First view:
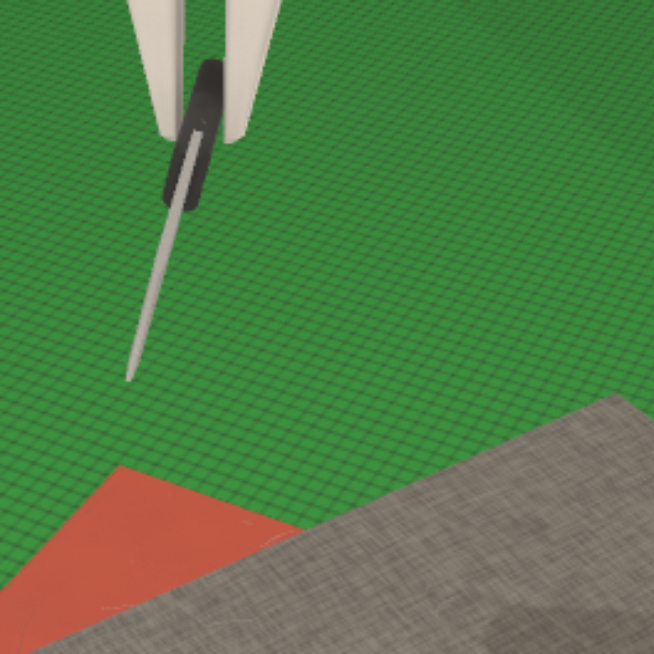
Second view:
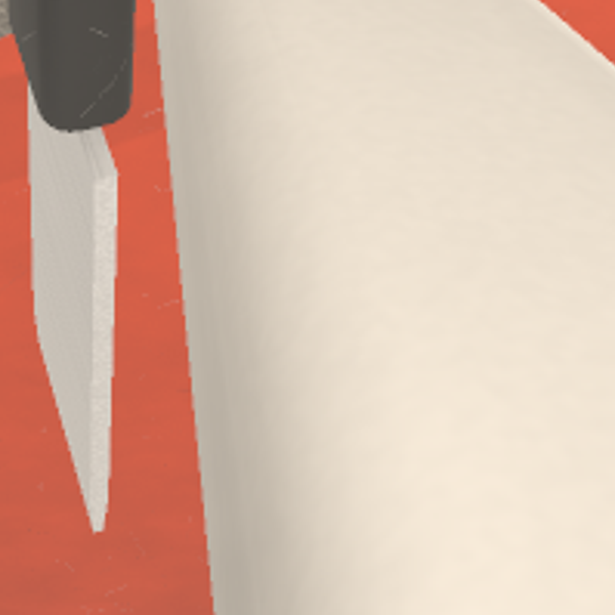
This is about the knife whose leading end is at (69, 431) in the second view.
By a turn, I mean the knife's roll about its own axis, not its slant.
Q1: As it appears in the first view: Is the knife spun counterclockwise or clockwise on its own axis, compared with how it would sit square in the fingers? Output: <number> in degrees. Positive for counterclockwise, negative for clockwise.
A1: -15

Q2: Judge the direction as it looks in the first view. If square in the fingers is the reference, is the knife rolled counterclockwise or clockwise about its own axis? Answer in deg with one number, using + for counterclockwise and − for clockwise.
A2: -15

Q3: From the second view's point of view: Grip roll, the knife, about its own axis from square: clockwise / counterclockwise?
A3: Counterclockwise

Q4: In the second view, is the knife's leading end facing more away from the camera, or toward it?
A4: Away

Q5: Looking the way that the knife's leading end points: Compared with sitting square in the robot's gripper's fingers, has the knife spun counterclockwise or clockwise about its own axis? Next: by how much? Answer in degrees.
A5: 15° counterclockwise

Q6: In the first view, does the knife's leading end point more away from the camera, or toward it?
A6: Toward
